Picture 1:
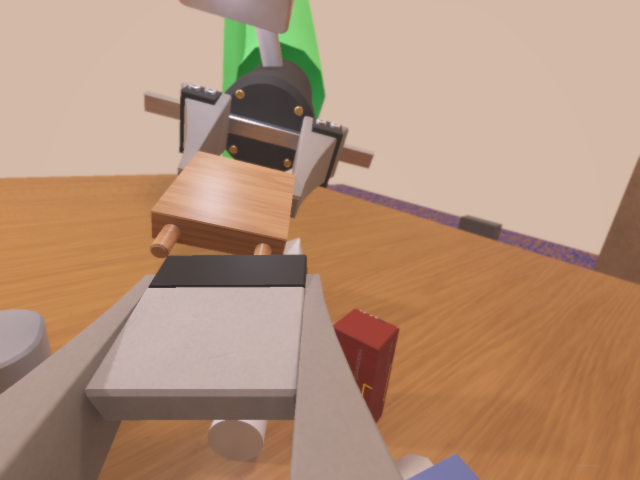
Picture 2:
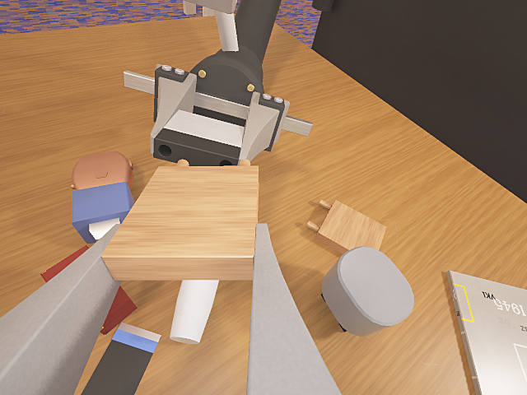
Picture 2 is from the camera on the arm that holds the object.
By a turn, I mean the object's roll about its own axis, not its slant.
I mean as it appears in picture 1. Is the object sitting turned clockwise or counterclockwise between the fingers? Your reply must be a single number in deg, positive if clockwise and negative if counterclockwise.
0
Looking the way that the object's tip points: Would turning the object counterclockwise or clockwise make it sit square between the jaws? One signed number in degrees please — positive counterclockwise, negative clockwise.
0
